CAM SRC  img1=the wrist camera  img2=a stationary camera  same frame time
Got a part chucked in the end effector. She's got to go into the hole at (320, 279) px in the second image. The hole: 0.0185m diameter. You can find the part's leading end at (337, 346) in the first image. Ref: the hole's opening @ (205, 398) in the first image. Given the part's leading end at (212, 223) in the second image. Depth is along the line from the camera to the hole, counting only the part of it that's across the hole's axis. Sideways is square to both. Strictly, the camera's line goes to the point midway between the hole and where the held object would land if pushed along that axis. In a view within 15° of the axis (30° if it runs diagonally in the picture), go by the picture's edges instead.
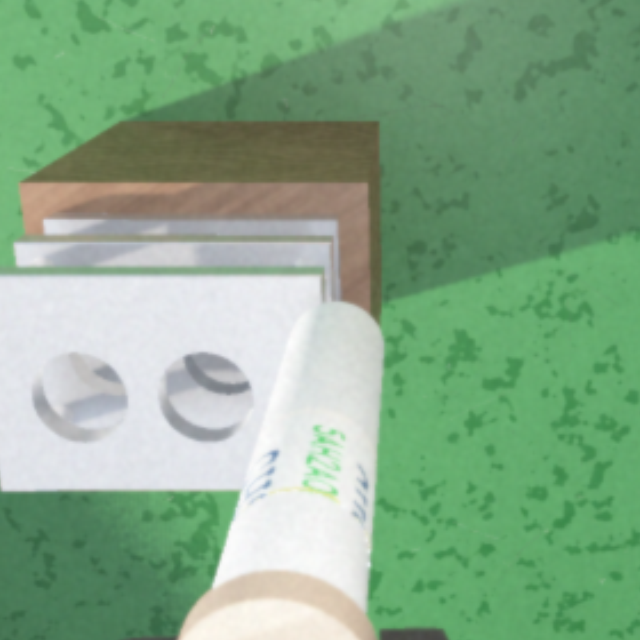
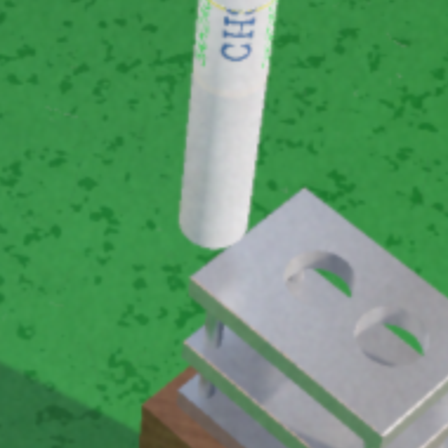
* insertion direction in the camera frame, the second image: [-0.01, 0.63, 0.78]
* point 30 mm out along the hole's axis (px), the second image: (333, 206)
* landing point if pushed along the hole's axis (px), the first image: (340, 331)
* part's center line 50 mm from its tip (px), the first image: (319, 443)
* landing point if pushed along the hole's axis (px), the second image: (210, 247)
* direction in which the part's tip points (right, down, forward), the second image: [-0.01, 0.63, 0.78]
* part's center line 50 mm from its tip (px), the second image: (227, 94)
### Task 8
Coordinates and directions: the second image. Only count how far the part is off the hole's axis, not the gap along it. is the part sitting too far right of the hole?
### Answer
no
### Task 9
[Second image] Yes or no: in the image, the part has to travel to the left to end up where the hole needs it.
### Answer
No
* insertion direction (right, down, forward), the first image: [-0.03, -0.41, 0.91]
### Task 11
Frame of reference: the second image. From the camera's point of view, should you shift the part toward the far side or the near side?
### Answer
The near side
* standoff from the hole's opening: 10 mm
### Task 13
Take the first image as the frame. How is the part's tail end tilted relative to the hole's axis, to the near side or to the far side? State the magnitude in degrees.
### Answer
0 deg
